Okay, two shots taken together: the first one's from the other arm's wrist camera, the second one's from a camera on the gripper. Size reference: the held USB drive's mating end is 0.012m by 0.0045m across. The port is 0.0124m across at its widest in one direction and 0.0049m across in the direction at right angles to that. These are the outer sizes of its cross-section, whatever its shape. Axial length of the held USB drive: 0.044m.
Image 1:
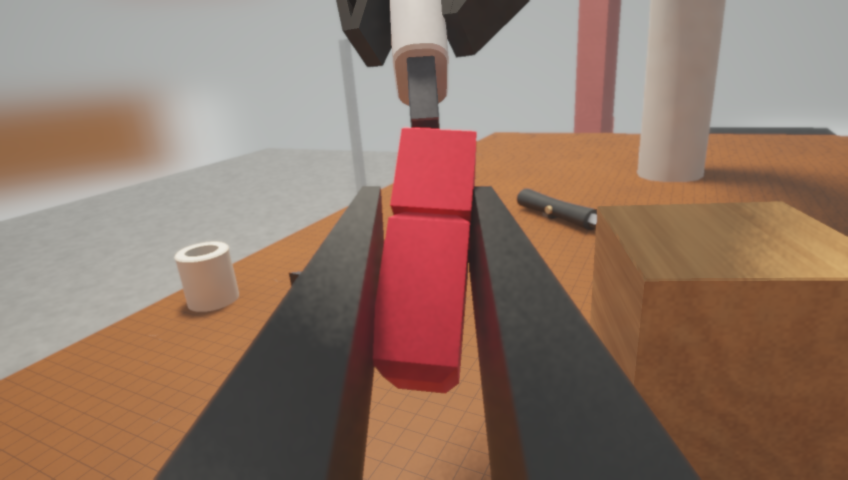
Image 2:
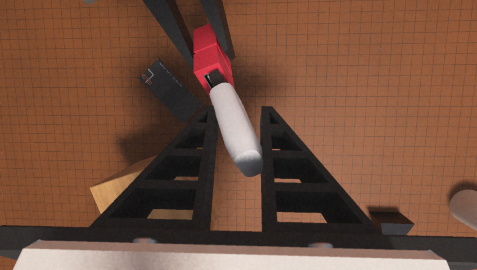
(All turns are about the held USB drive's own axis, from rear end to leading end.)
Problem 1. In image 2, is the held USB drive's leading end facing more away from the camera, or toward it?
away
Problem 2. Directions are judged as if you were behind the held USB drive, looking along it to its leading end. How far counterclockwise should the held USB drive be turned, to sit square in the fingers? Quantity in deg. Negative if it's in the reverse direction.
-24
